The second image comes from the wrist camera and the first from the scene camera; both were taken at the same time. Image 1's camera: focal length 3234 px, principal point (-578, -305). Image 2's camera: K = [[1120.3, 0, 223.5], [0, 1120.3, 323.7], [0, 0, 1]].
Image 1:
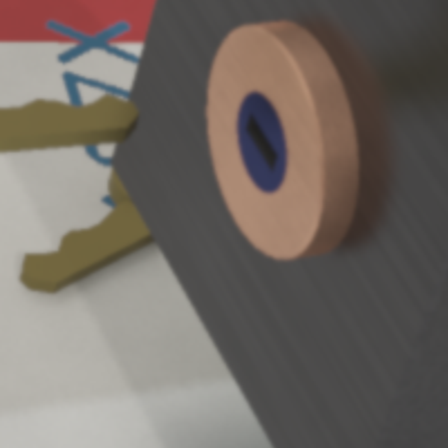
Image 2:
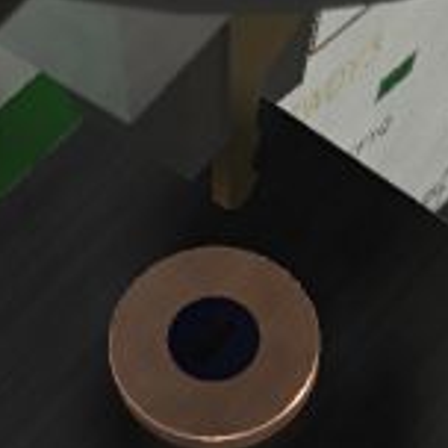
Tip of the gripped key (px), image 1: (134, 115)
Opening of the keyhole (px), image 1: (261, 142)
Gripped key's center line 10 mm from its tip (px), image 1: (67, 121)
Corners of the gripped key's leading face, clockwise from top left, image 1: (133, 102), (139, 113), (136, 128), (129, 118)
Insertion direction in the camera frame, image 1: [0.97, -0.09, 0.23]
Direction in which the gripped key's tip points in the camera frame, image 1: [0.98, -0.05, 0.20]
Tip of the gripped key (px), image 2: (236, 197)
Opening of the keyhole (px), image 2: (213, 338)
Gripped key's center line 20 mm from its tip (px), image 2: (237, 115)
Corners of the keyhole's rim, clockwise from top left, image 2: (223, 312), (240, 325), (203, 365), (186, 352)
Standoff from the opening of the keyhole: 9.4 mm
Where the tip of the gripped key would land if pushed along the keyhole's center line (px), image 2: (238, 228)
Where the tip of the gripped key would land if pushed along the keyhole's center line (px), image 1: (195, 107)

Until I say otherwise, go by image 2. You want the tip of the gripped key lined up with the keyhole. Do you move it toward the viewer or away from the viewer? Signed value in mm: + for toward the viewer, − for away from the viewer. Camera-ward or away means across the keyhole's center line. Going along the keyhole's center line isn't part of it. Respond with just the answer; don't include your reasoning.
+18.3

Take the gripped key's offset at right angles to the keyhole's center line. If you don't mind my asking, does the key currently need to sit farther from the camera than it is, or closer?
closer

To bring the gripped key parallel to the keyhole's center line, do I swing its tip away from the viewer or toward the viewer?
Away

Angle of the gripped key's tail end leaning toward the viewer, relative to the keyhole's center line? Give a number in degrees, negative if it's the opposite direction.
-2

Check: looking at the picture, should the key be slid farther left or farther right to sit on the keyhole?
Farther left

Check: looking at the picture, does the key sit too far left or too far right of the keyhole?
Too far right

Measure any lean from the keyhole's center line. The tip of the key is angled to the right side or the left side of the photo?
It is angled to the left side.

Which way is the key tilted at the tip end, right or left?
Left
